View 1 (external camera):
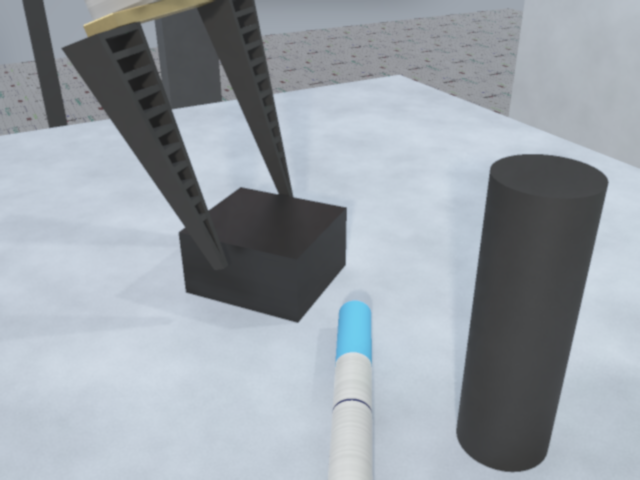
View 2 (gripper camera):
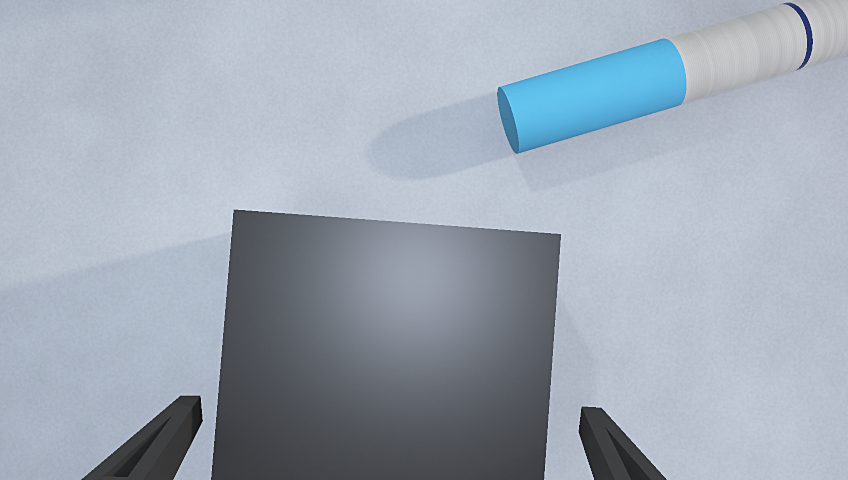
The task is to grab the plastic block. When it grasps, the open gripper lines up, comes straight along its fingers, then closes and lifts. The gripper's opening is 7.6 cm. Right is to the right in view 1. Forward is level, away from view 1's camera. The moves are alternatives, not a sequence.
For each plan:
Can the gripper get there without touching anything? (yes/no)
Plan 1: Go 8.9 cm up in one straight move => yes
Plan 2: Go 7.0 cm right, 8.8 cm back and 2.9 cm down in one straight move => no
